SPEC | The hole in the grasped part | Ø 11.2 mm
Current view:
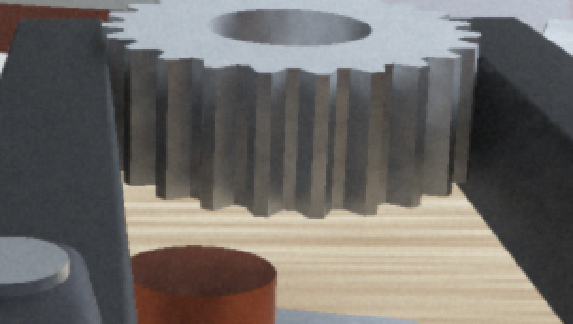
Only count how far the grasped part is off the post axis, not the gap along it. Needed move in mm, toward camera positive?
0.7 mm
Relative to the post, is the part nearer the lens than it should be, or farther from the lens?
Farther
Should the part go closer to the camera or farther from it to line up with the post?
Closer
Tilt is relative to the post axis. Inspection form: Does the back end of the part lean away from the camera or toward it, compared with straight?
The back end leans 3° toward the camera.
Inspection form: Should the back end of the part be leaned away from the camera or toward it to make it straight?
The back end should be leaned 3° away from the camera.
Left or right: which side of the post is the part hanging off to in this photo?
right
